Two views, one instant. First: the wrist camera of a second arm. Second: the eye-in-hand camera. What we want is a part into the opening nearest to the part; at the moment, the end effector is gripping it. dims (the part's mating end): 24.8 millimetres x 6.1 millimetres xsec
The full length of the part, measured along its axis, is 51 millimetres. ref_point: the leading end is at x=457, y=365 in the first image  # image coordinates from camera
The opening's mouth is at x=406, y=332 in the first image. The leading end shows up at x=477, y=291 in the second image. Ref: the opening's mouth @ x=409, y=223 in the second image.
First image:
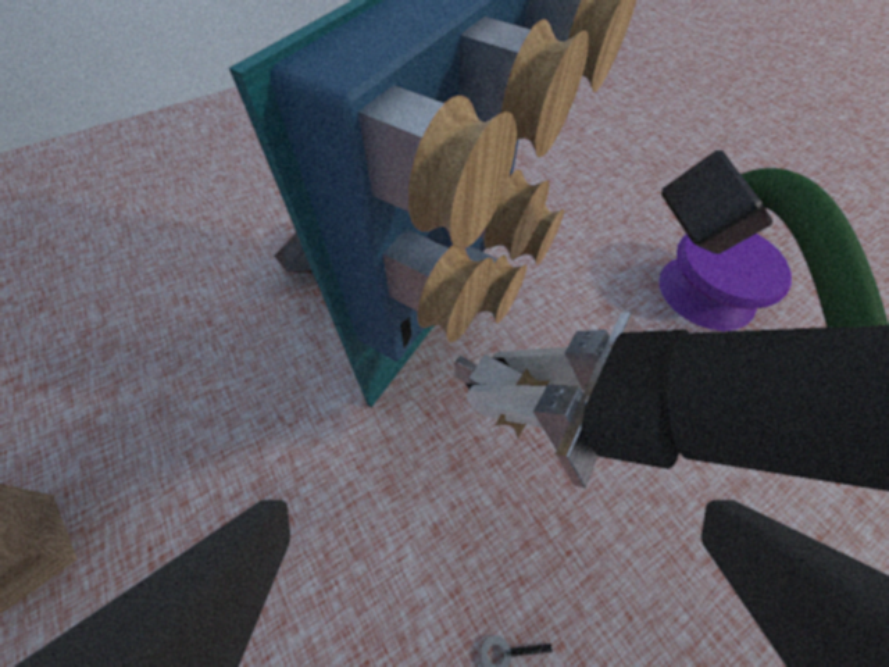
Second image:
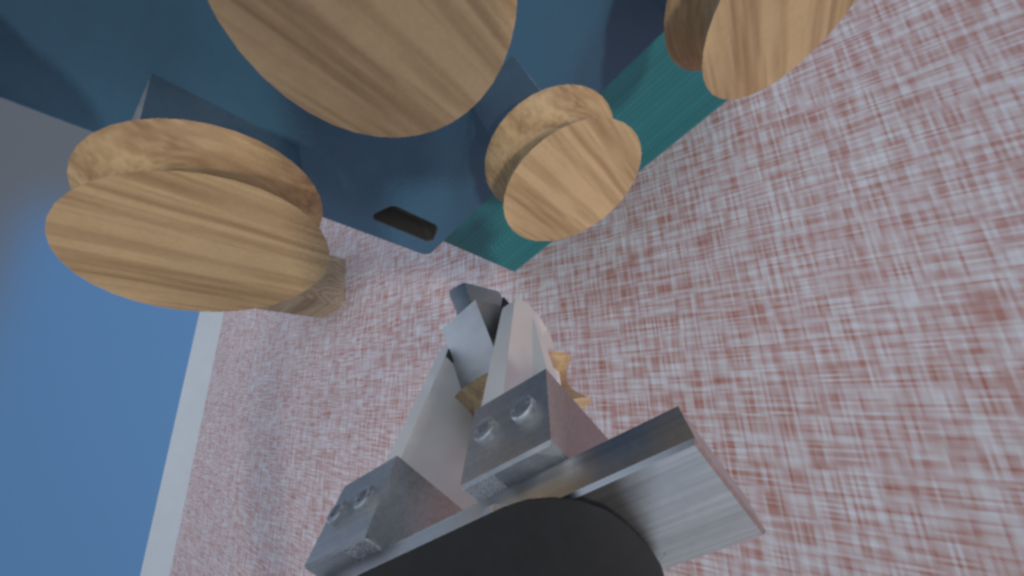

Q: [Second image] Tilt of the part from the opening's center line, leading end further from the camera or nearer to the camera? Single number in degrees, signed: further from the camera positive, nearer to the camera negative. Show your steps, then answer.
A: If it were straight, the part would be seen about 59° from end-on
It's seen about 59° from end-on
Its rear end leans 59 - 59 = 0°
Answer: 0

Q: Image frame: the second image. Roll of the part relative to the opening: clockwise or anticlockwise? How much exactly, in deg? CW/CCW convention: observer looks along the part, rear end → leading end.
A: Anticlockwise, 4°

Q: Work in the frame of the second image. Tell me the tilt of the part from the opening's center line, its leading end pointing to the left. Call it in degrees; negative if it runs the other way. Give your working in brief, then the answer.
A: Leading end at x=477, y=291
10 mm back along its center line: x=486, y=313
If it were straight, that would be at x=486, y=313
The difference has a component of 0.0 px to the left
At about 2.78 px/mm, that's 0.0 / 2.78 = 0.0 mm
Its rear end leans asin(0.0 / 10) = 0° that way
Answer: 0

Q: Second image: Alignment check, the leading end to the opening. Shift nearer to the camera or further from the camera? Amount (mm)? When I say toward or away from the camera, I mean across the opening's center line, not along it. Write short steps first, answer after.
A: The second image: leading end at x=477, y=291, opening at x=409, y=223
The first image: leading end at x=457, y=365, opening at x=406, y=332
Let g be the gap along the axis, d the offset away from the second image's camera, and s the offset to the right in the second image
s ≈ 15.2 mm
In the second image it looks 30.1 mm out along the axis: 0.72 g + 0.69 d - 0.05 s = 30.1
In the first image it looks 2.4 mm across the axis (down is positive): 0.87 d - 0.49 s = 2.4
Solving: g = 32.0 mm, d = 11.3 mm
Answer: Nearer, 11.3 mm
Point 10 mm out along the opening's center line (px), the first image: x=420, y=340
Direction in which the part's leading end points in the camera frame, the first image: [-0.85, -0.46, 0.27]
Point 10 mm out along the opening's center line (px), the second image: x=416, y=242
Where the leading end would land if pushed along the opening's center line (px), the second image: x=453, y=230
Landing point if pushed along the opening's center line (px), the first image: x=413, y=340

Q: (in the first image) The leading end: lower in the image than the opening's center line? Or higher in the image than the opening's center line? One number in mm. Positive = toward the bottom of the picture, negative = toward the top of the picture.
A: 2.3
